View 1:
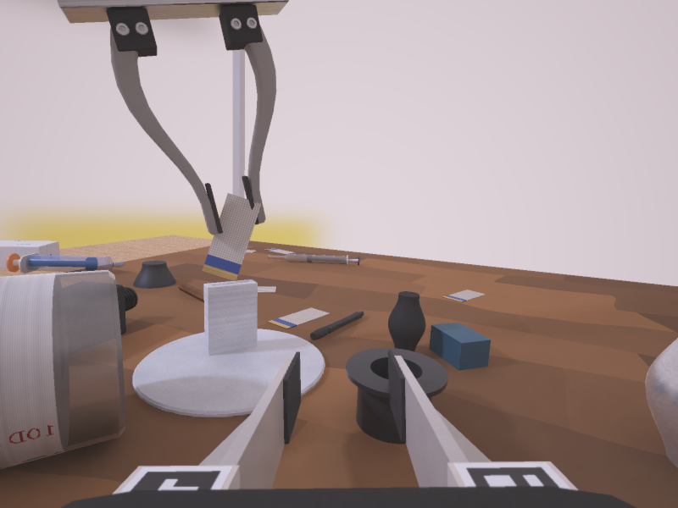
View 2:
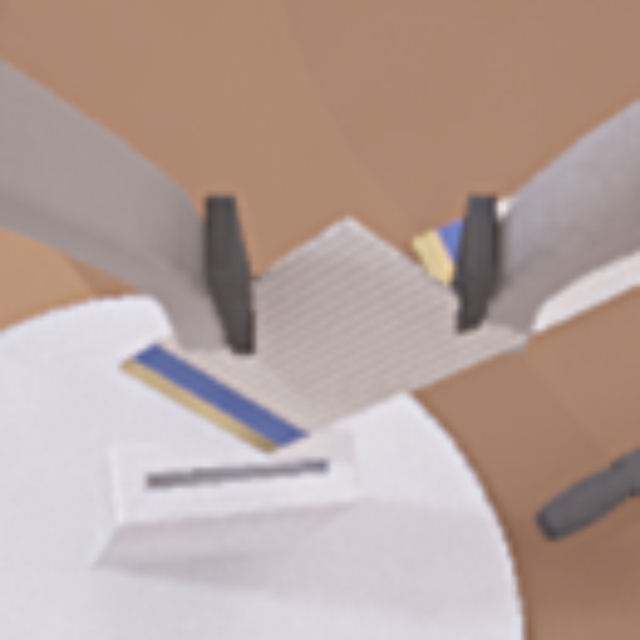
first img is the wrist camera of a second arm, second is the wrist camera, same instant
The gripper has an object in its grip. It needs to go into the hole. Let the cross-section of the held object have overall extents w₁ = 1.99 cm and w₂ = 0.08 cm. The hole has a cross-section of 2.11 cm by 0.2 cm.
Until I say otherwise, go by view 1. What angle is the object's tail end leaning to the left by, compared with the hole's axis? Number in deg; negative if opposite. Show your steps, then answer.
Tip at [219, 276]
30 mm back along its center line: [235, 226]
If it were straight, that would be at [218, 223]
The difference has a component of 16.8 px to the right
At about 1.84 px/mm, that's 16.8 / 1.84 = 9.1 mm
Its tail end leans asin(9.1 / 30) = 18° that way, so its tip points to the left
So: -18
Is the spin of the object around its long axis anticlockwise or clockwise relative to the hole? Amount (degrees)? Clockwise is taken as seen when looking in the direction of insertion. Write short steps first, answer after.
Across its tip, its midline runs from [202, 270] to [235, 281]
Matched to the hole, that would run from [202, 271] to [235, 279]
So it's rolled about 30° clockwise
So: Clockwise, 30°
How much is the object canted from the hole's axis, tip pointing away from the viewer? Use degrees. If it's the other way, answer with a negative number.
-6
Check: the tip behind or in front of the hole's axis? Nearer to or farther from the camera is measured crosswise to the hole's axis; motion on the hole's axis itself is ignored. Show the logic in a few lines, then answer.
View 1: tip at [219, 276], hole at [231, 283]
View 2: tip at [194, 410], hole at [239, 472]
Let g be the gap along the axis, d the offset away from view 1's camera, and s the offset to the right in view 1
s ≈ -6.5 mm
In view 1 it looks 4.1 mm out along the axis: 0.97 g + 0.25 d = 4.1
In view 2 it looks 1.6 mm out along the axis: 0.25 g + 0.81 d + 0.53 s = 1.6
Solving: g = 2.8 mm, d = 5.3 mm
So: Behind
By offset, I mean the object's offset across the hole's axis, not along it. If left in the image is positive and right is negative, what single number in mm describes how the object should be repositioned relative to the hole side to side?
-6.5 mm
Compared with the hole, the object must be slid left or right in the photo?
Right
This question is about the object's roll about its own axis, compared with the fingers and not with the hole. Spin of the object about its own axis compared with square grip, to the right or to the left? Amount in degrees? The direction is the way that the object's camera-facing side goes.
Left, 21°
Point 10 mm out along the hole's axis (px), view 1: [231, 265]
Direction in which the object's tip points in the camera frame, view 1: [-0.31, 0.95, -0.01]
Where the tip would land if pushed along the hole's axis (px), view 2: [190, 416]
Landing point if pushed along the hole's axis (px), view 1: [219, 281]
